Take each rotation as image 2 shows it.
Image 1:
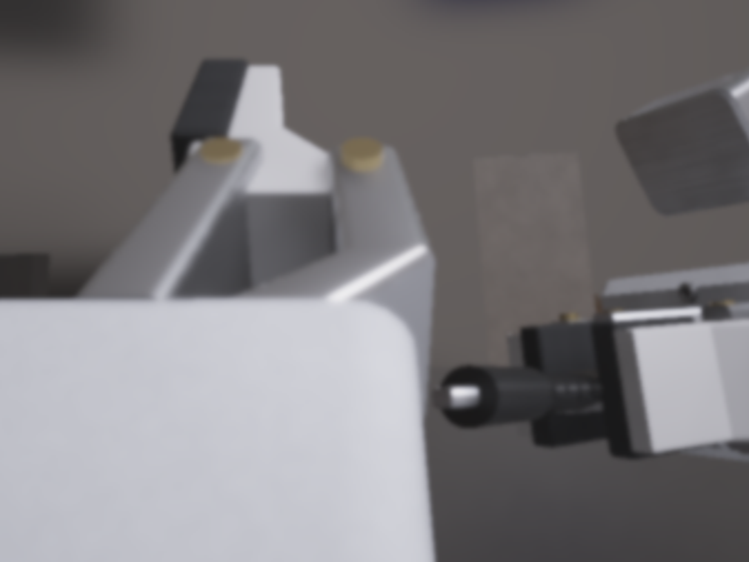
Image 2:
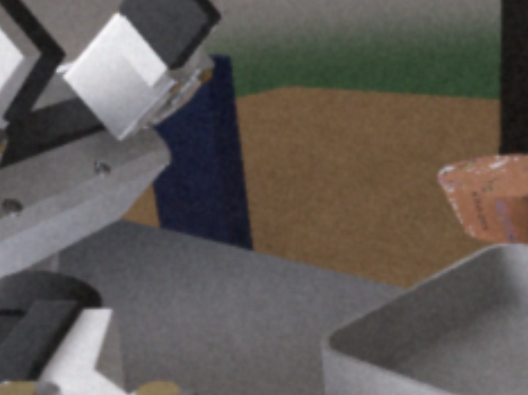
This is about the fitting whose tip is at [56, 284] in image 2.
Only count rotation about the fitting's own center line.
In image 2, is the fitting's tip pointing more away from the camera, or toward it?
away
